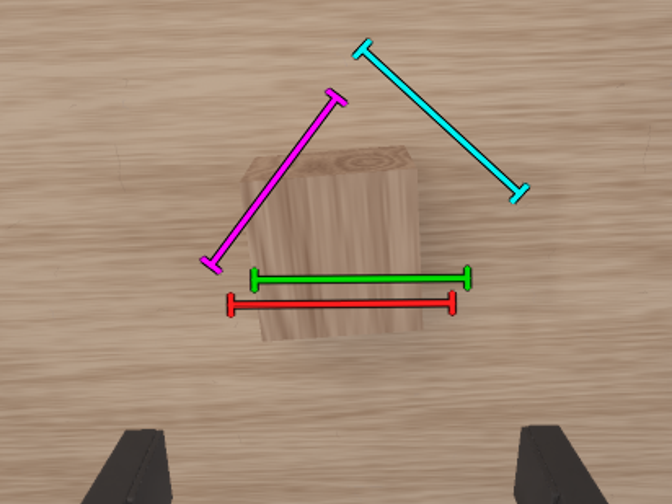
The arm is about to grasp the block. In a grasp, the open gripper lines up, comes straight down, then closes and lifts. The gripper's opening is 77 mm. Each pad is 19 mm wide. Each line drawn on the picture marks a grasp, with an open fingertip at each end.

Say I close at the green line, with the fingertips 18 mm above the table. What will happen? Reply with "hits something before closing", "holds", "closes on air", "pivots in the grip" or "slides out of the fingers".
holds
